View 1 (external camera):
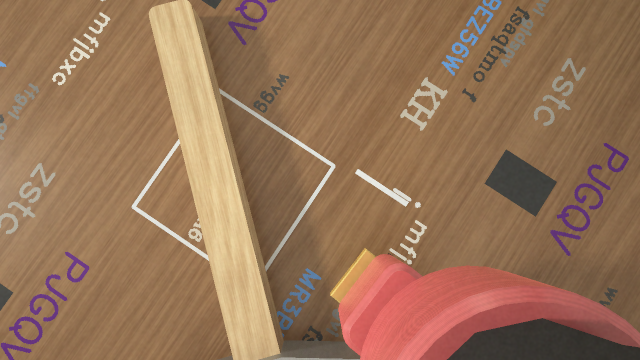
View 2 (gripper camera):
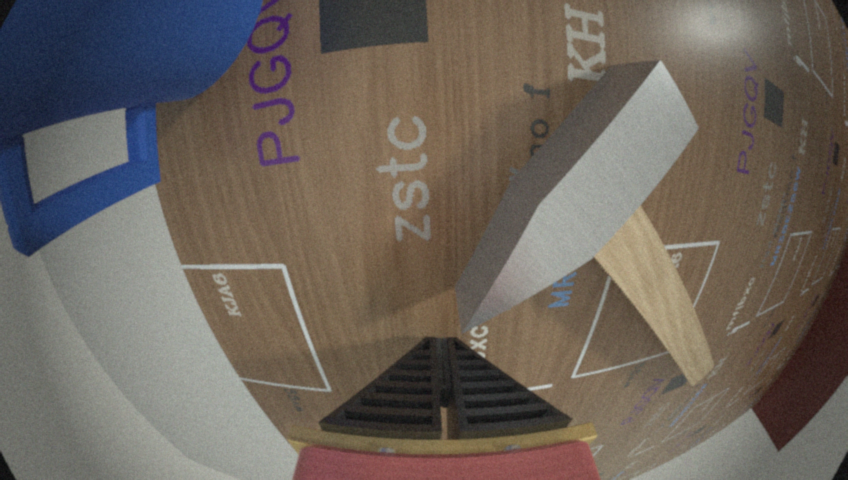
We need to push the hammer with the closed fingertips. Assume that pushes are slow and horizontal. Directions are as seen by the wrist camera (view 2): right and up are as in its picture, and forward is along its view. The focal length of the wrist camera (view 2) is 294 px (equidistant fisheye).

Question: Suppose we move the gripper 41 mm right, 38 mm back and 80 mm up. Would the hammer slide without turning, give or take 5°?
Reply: No.
